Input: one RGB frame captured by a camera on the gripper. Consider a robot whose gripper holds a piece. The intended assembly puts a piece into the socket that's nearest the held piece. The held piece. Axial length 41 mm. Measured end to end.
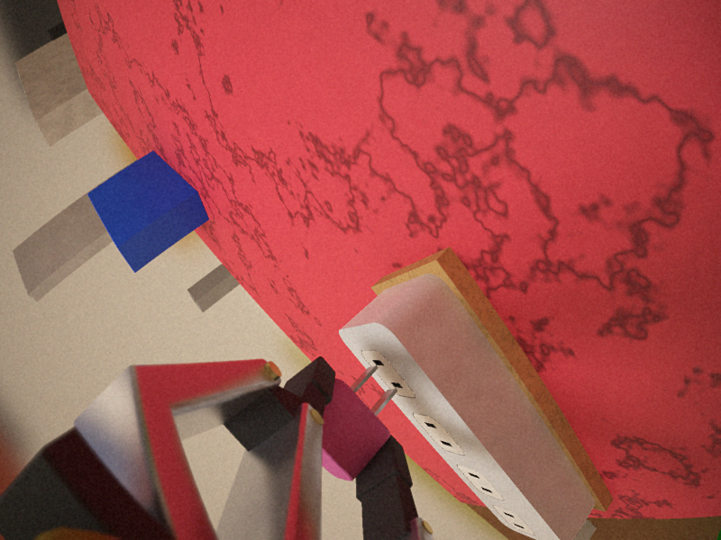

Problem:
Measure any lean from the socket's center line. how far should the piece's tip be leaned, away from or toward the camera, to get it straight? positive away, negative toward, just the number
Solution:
-10°
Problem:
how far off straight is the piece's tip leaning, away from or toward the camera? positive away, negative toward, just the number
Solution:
+10°
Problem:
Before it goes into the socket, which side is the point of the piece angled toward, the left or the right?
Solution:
It's angled toward the left.
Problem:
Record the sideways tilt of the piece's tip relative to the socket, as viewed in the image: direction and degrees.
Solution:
Left, 3°
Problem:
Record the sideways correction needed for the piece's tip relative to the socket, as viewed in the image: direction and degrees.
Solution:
Right, 3°
